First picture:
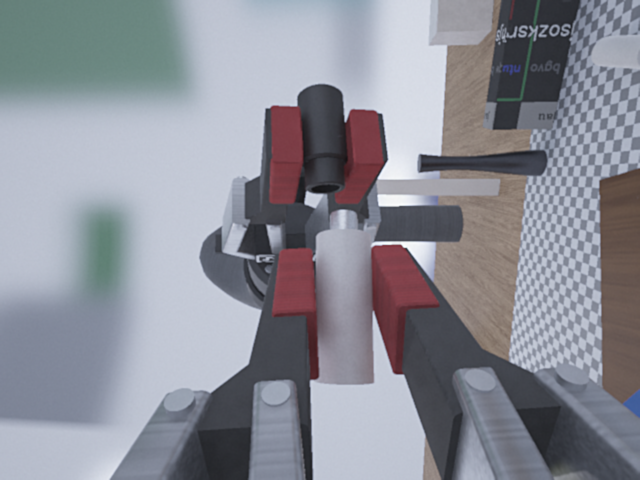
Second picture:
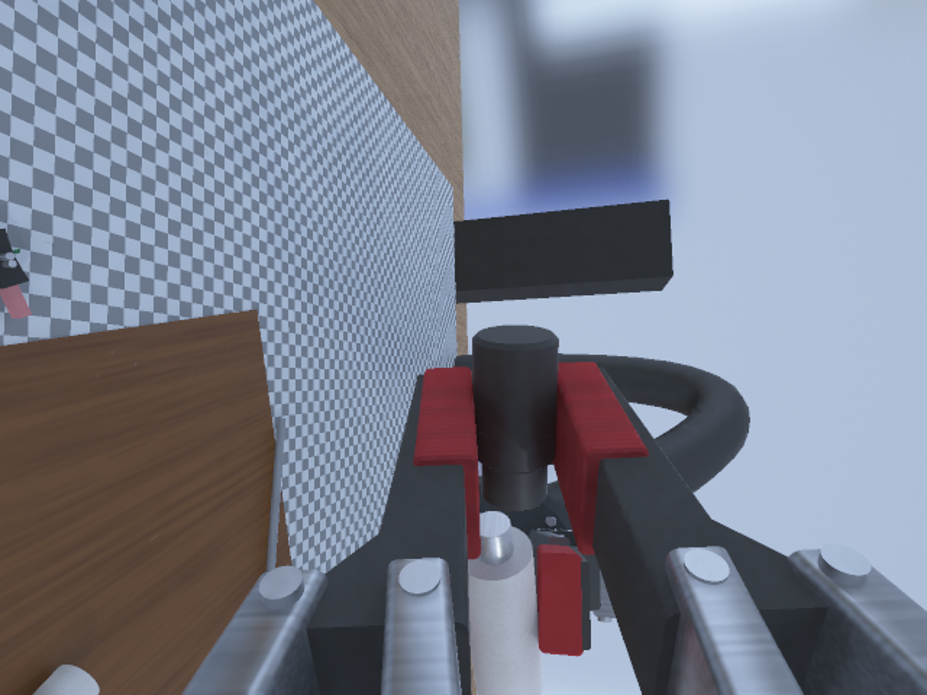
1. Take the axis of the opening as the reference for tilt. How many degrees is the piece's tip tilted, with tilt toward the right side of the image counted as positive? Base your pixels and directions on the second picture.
-5°
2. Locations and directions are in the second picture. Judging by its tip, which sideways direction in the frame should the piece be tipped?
Right
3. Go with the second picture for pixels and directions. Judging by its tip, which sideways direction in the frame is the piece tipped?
Left
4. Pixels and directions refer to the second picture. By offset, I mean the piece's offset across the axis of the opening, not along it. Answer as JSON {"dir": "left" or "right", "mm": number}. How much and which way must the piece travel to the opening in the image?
{"dir": "right", "mm": 5.0}
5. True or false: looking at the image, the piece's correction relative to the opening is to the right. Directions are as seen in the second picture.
True
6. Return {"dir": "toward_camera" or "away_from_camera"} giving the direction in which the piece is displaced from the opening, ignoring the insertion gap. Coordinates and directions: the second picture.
{"dir": "away_from_camera"}
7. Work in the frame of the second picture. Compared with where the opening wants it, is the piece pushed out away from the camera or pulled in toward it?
Pushed out
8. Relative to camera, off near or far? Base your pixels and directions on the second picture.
Far
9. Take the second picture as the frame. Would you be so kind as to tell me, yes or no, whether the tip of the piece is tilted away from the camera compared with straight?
No
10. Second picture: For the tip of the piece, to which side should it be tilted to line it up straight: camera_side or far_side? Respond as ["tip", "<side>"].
["tip", "far_side"]
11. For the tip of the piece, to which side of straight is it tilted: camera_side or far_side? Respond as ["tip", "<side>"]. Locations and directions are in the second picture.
["tip", "camera_side"]
